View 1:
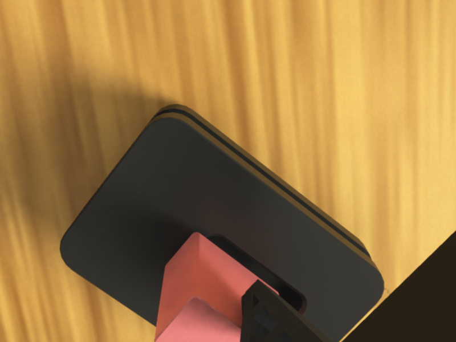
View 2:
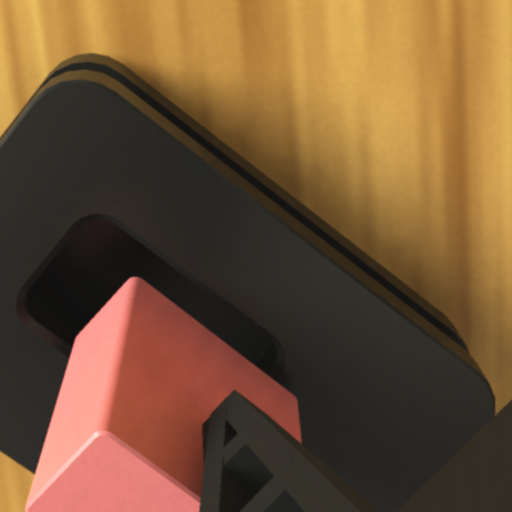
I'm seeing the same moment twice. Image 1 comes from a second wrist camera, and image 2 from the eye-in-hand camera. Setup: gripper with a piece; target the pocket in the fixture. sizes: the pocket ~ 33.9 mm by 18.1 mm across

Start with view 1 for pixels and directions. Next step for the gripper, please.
Swing the piece's back end 3 degrees left and 3 degrees away from the camera, pivoting on its leading end. Shift the piece 4.8 mm right and 4.6 mm away from the camera. Then slide it straight in.

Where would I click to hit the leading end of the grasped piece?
(222, 281)

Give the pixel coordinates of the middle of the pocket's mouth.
(240, 291)

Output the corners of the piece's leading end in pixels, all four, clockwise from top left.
(195, 229), (280, 293), (248, 329), (162, 268)

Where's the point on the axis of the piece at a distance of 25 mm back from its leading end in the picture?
(227, 329)

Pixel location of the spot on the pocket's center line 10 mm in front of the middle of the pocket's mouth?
(241, 311)

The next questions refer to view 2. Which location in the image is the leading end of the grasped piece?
(186, 370)

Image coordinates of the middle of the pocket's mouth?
(151, 332)

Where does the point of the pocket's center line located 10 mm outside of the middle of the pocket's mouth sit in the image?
(150, 366)

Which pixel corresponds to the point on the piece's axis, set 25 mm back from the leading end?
(177, 482)

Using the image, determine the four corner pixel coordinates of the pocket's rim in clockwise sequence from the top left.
(93, 211), (288, 355), (205, 445), (13, 309)

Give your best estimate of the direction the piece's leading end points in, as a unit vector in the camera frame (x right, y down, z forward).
[0.05, -0.34, 0.94]

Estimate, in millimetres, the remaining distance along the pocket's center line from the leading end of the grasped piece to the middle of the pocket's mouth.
2.4 mm

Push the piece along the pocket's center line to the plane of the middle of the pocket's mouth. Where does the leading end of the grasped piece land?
(186, 362)

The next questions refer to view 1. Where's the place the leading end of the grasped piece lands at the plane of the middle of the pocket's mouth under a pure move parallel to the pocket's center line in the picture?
(222, 276)

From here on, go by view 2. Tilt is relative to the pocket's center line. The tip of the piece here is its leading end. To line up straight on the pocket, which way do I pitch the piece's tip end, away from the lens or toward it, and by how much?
Away from the lens, 3°

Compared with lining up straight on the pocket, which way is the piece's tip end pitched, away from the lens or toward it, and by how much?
Toward the lens, 3°
